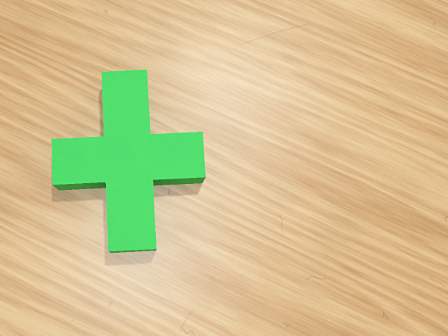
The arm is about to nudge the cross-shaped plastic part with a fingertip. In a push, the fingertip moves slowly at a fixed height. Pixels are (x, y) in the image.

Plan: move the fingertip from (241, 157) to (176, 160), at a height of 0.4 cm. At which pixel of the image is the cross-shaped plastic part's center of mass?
(129, 161)

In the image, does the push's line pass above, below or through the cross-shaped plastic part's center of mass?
Through it

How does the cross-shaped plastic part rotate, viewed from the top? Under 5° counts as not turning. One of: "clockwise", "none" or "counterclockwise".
none
